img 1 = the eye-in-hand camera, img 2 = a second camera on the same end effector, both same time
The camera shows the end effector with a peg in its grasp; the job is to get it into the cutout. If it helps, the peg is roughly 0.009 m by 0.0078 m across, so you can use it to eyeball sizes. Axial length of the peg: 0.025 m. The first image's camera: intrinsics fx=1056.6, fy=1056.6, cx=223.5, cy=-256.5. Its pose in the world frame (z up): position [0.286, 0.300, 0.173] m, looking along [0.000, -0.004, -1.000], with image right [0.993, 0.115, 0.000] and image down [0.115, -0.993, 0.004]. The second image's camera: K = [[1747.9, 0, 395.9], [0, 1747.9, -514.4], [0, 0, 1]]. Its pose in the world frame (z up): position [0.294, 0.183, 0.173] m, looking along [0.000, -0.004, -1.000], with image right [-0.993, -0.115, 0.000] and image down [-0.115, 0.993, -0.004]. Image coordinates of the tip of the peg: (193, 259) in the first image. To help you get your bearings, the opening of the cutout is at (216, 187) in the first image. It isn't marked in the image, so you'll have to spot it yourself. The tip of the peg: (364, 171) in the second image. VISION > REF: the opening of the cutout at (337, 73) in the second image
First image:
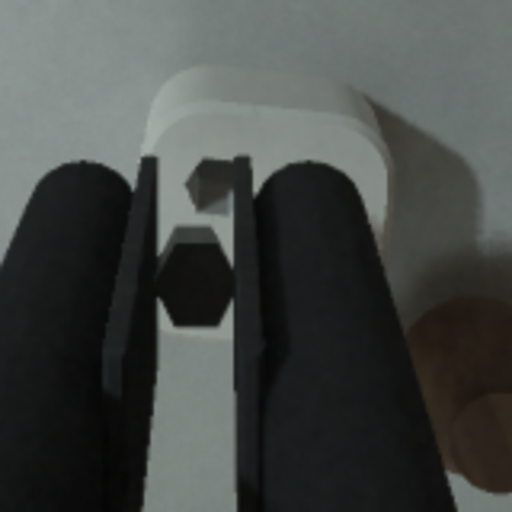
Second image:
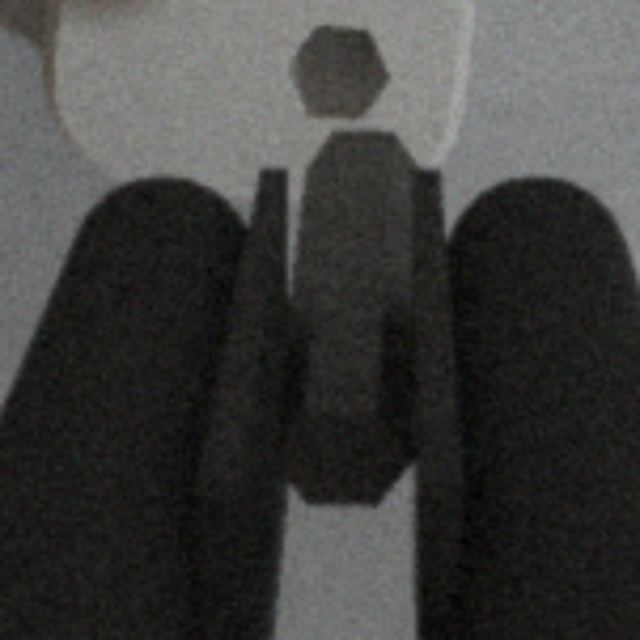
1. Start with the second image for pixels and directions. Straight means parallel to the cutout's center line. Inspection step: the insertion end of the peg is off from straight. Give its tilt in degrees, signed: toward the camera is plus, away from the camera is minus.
21°
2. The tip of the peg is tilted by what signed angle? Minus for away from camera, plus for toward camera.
+21°
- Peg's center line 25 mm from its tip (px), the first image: (196, 284)
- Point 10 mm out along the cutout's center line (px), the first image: (215, 218)
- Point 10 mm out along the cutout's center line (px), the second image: (333, 113)
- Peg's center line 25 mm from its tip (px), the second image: (341, 458)
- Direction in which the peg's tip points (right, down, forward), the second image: [0.04, -0.35, 0.93]
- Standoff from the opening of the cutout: 21.8 mm
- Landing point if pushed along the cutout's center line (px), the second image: (368, 75)
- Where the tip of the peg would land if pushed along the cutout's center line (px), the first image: (197, 186)
